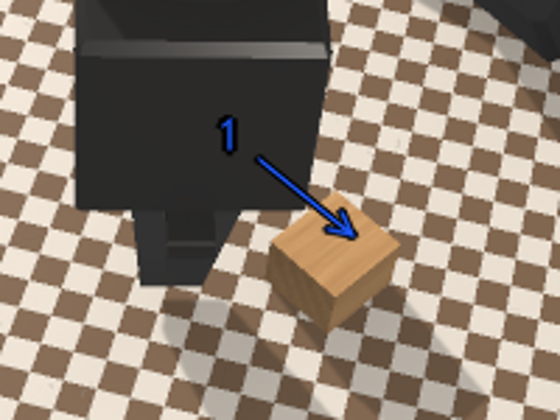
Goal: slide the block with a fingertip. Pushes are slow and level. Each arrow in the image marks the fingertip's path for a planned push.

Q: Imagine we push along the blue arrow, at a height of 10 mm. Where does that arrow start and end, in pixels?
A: From (259, 159) to (352, 234)

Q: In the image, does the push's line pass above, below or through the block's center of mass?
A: Above it

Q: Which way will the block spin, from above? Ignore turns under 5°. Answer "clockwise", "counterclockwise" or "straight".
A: clockwise
